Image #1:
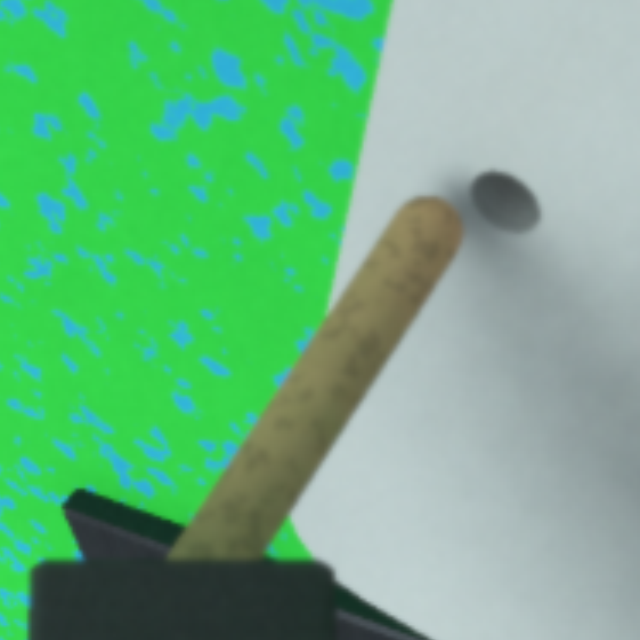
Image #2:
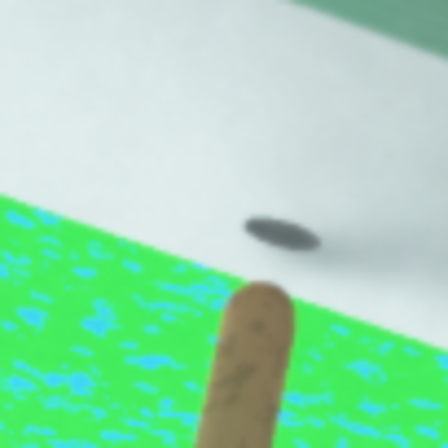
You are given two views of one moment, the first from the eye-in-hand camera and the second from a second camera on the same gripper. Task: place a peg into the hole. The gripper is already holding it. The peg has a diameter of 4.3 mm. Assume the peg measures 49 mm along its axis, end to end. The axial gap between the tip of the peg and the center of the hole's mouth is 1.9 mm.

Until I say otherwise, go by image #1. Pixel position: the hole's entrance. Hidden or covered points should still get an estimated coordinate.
(505, 202)

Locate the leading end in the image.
(442, 208)

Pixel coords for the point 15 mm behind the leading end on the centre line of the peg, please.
(318, 397)

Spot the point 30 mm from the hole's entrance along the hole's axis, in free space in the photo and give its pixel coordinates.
(229, 583)

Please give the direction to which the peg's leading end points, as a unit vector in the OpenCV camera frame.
[0.51, -0.78, 0.36]

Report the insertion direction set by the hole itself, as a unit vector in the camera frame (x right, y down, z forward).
[0.55, -0.75, 0.37]

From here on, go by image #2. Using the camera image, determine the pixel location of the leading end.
(267, 284)

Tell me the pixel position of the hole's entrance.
(281, 234)

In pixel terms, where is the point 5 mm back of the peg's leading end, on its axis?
(248, 372)

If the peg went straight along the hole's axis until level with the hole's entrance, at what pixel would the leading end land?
(275, 251)

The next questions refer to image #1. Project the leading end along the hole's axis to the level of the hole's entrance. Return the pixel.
(458, 186)

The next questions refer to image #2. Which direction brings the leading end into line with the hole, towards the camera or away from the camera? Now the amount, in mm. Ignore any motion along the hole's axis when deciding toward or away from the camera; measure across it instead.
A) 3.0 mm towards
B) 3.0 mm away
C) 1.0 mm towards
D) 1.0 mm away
A

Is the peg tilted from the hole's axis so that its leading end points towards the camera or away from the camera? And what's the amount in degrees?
2° away

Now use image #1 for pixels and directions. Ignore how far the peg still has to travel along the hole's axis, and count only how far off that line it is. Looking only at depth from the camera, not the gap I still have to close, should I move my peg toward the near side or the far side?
Toward the near side.

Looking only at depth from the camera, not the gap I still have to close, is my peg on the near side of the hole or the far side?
It's on the far side.
